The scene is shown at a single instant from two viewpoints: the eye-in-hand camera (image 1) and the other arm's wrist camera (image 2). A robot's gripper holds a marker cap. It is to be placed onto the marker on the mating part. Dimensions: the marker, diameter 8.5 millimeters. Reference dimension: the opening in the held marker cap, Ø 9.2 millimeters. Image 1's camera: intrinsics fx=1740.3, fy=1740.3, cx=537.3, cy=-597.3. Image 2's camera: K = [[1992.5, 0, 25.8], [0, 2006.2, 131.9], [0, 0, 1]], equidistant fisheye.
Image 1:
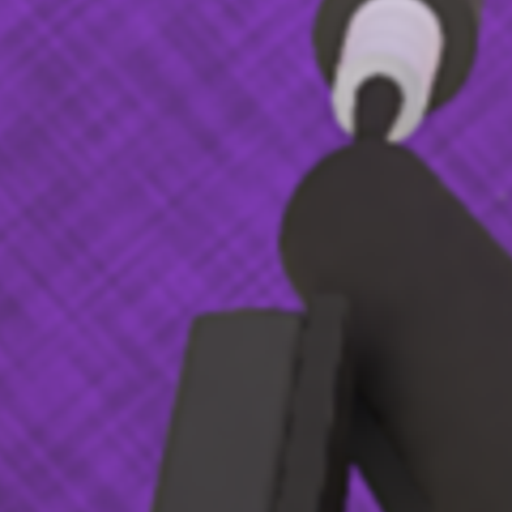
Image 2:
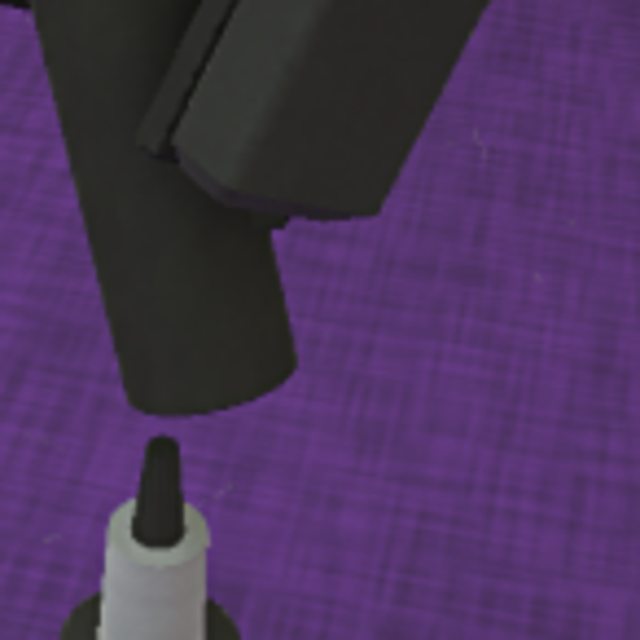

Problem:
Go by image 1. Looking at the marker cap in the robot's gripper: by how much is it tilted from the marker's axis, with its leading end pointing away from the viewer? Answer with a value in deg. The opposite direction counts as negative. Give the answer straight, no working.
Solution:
8
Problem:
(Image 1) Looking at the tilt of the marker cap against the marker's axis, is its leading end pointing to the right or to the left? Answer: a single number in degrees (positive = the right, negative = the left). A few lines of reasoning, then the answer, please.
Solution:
Leading end at [360, 224]
20 mm back along its center line: [459, 353]
If it were straight, that would be at [323, 372]
The difference has a component of 127.6 px to the right
At about 15.42 px/mm, that's 127.6 / 15.42 = 8.3 mm
Its back end leans asin(8.3 / 20) = 25° that way, so its leading end points to the left
So: -25
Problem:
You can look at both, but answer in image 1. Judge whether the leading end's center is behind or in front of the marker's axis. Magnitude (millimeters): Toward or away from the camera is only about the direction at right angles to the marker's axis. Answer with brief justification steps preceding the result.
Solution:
Image 1: leading end at [360, 224], marker at [367, 143]
Image 2: leading end at [212, 382], marker at [162, 447]
Let g be the gap along the axis, d the offset away from image 1's camera, and s the offset to the right in image 1
s ≈ 1.0 mm
In image 1 it looks 5.5 mm out along the axis: 0.41 g + 0.91 d - 0.01 s = 5.5
In image 2 it looks 5.0 mm out along the axis: 0.74 g + 0.26 d + 0.63 s = 5.0
Solving: g = 4.5 mm, d = 4.0 mm
So: behind, 4.0 mm
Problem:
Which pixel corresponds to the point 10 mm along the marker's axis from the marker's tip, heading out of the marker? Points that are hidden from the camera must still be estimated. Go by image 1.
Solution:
[351, 203]
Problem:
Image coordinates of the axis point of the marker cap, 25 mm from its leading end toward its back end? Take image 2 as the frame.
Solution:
[136, 54]
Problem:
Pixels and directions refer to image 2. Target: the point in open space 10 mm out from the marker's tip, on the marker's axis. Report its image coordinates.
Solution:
[169, 343]
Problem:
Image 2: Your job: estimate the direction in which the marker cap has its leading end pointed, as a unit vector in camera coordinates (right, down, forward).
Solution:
[0.24, 0.95, 0.20]
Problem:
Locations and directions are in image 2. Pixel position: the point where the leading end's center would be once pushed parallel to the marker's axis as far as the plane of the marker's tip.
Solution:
[209, 426]
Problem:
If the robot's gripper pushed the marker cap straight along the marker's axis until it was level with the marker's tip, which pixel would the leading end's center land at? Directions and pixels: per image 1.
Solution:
[366, 197]
